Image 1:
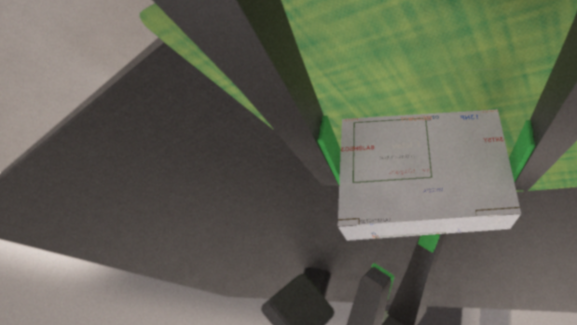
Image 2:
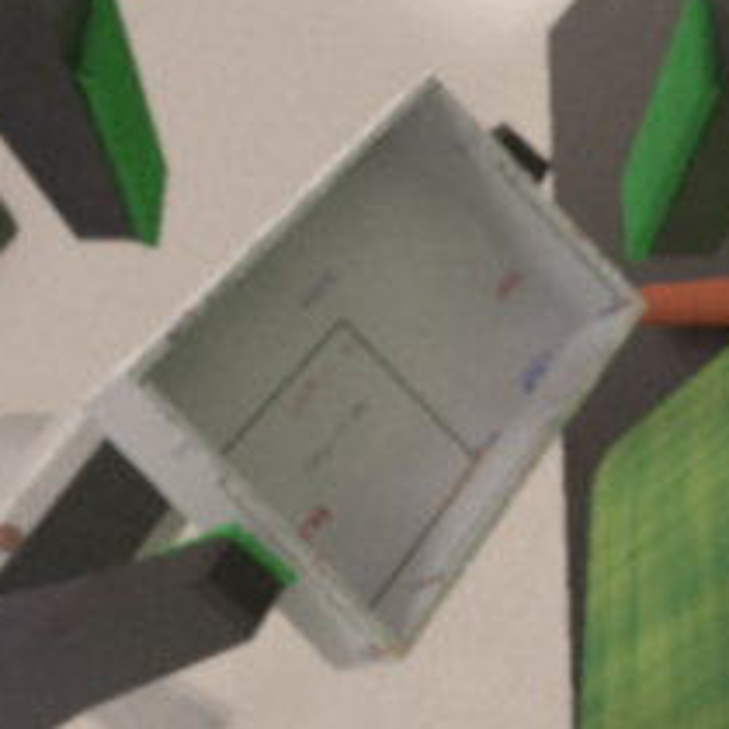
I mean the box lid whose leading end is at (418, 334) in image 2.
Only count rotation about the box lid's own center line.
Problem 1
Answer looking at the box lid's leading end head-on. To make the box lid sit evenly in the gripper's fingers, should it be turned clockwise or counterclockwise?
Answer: Counterclockwise
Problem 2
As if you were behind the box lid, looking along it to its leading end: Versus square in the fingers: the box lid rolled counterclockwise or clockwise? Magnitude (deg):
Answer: 6 degrees counterclockwise
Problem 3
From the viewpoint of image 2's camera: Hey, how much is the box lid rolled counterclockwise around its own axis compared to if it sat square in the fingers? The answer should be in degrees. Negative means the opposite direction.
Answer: -6
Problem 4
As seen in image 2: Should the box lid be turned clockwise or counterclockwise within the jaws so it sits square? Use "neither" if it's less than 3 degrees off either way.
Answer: Counterclockwise
